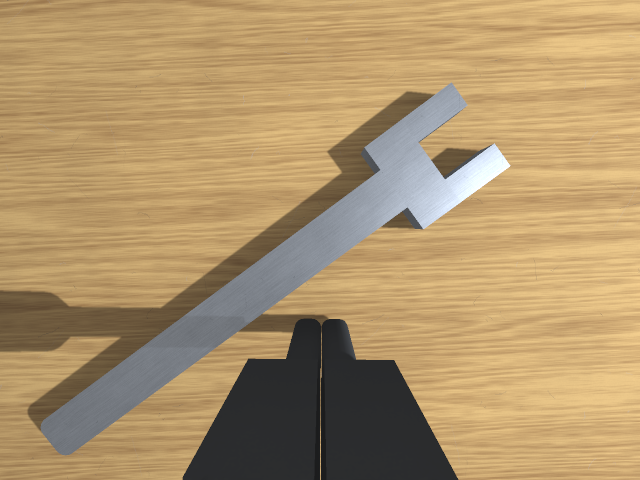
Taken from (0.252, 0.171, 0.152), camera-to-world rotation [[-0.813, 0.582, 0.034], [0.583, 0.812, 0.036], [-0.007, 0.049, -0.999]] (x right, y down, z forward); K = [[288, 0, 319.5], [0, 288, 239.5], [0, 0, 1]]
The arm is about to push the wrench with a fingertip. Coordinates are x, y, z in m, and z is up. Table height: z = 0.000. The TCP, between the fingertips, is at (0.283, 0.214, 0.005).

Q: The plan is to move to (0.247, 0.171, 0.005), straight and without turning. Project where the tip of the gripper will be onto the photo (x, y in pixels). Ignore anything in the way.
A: (327, 219)

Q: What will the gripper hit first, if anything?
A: The wrench

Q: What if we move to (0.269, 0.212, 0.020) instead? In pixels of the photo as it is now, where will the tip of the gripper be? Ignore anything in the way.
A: (342, 317)

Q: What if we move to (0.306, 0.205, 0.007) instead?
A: (273, 340)
